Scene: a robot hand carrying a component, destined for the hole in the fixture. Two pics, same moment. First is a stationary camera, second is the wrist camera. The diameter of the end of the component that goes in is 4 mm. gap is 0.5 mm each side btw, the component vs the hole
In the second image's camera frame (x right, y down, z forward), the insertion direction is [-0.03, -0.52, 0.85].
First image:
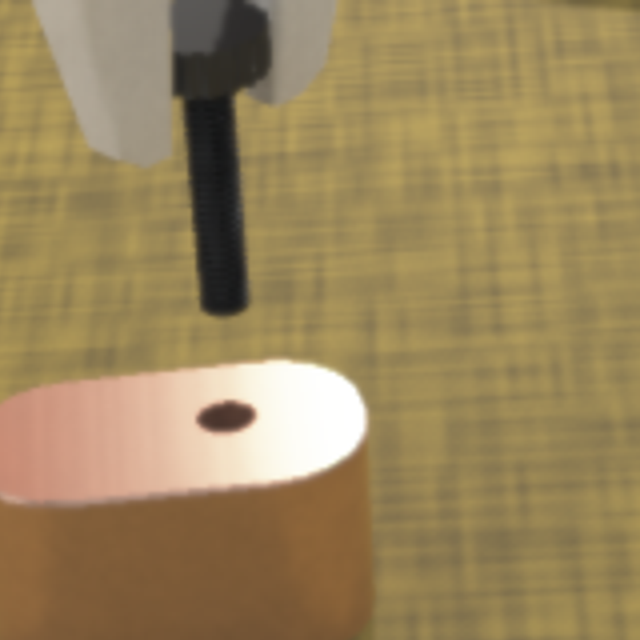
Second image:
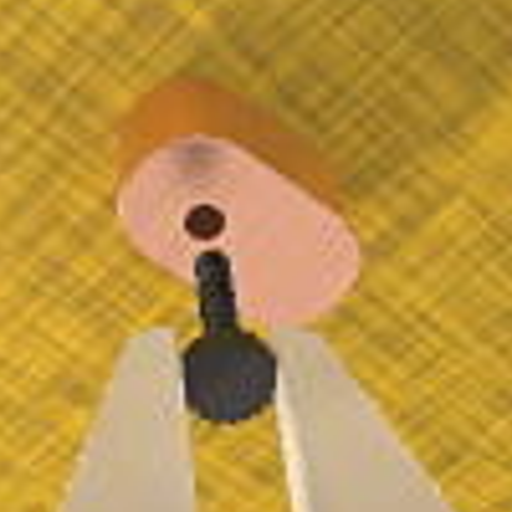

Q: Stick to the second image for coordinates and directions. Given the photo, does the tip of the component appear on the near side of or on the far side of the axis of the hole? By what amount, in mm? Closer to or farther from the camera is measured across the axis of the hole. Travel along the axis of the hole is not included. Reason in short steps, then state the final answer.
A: The second image: tip at [211, 262], hole at [205, 222]
The first image: tip at [225, 305], hole at [227, 417]
Let g be the gap along the axis, d the offset away from the second image's camera, and s the offset to the right in the second image
s ≈ 0.2 mm
In the second image it looks 4.5 mm out along the axis: 0.52 g + 0.86 d = 4.5
In the first image it looks 8.3 mm out along the axis: 0.85 g + 0.36 d - 0.38 s = 8.3
Solving: g = 10.3 mm, d = -1.0 mm
Final answer: 1.0 mm to the near side
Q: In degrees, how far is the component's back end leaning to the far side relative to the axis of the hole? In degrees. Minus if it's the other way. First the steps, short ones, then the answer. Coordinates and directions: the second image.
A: Tip at [211, 262]
20 mm back along its center line: [227, 371]
If it were straight, that would be at [227, 371]
The difference has a component of 0.0 px to the far side
At about 8.05 px/mm, that's 0.0 / 8.05 = 0.0 mm
Its back end leans asin(0.0 / 20) = 0° that way
Final answer: 0
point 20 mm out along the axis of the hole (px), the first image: [207, 184]
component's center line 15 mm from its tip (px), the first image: [210, 122]
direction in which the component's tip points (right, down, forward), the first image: [0.10, 0.74, 0.66]
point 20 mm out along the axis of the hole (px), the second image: [218, 319]
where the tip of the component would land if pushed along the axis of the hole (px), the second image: [205, 216]
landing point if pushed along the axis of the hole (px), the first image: [234, 421]
